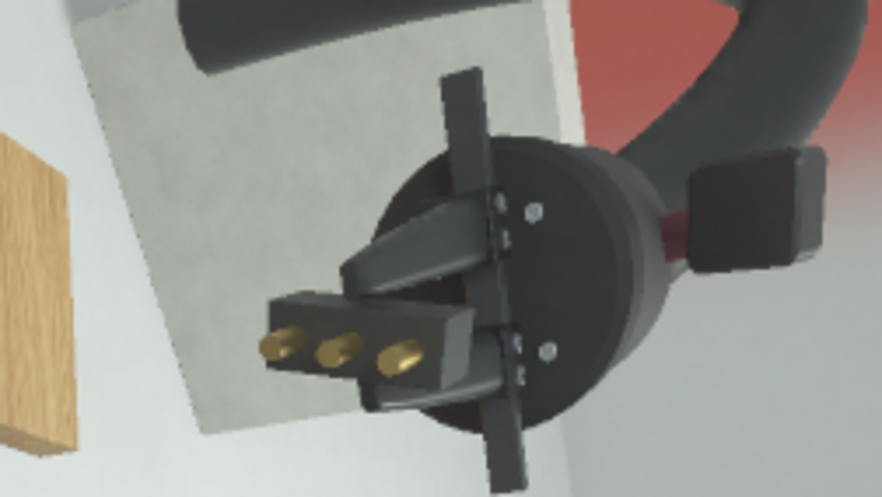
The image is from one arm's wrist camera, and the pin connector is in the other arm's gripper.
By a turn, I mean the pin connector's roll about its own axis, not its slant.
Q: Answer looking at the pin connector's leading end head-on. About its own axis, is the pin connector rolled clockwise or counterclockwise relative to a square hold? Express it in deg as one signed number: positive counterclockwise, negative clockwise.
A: -15.2
